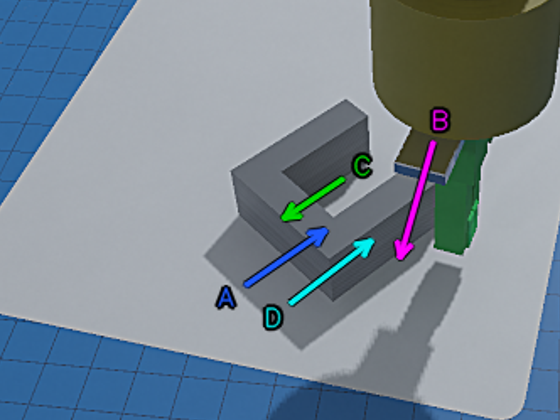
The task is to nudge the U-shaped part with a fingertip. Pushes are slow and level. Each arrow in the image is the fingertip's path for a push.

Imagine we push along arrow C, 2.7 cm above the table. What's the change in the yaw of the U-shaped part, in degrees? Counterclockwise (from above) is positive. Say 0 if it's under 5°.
0
